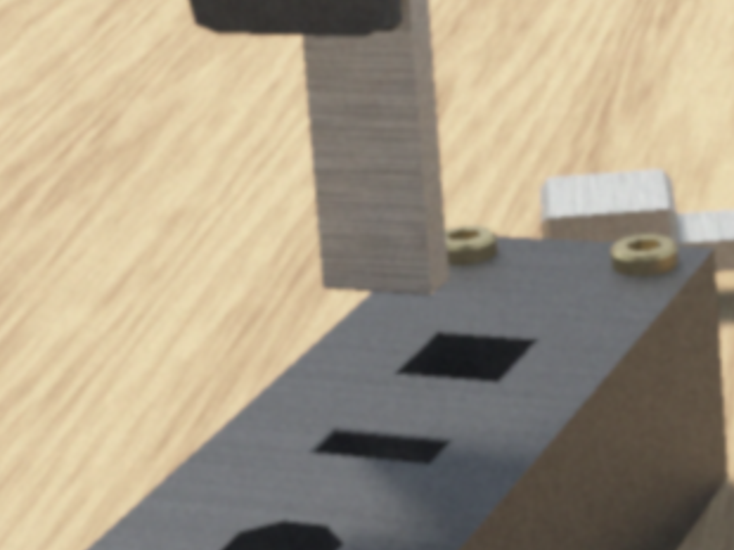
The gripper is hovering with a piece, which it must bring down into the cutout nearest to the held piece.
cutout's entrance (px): [380, 445]
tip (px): [386, 286]
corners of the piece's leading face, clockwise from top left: [322, 289], [342, 275], [449, 282], [431, 296]
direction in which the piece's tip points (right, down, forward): [0.08, 0.96, 0.26]
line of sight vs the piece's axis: 73°
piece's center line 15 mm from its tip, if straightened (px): [369, 121]
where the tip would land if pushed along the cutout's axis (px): [400, 425]
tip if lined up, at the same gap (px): [365, 304]
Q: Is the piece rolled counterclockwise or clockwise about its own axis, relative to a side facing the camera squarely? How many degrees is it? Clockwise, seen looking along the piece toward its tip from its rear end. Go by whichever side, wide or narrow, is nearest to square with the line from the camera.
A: 25° clockwise
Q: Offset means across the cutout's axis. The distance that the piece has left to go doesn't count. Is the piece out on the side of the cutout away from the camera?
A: Yes
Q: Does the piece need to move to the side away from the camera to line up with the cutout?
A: No
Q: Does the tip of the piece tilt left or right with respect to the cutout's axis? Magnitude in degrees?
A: 1° left
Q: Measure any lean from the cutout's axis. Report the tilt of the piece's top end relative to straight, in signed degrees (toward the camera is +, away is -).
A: -3°
